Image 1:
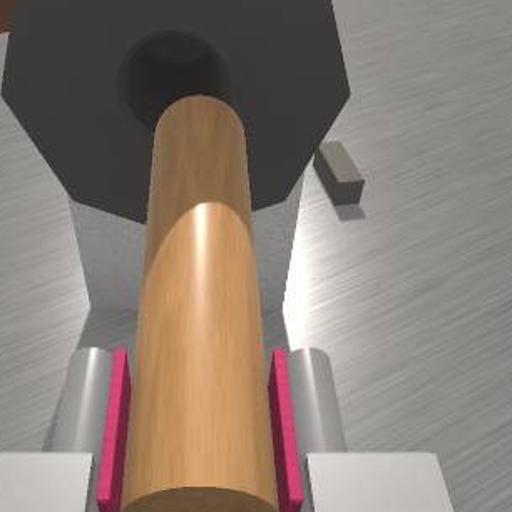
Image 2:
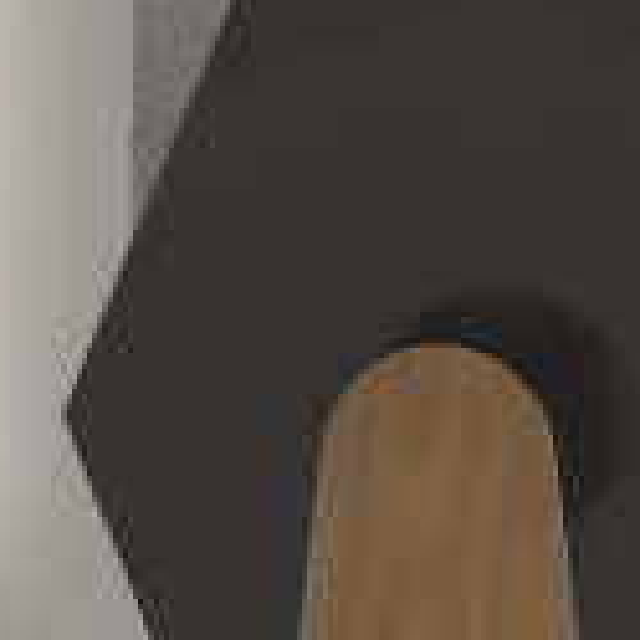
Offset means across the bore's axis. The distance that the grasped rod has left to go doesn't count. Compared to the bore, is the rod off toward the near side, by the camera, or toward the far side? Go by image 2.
Toward the near side, 5.5 mm.
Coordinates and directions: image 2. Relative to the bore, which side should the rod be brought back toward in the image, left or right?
Right
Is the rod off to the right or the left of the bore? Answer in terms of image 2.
It's off to the left.
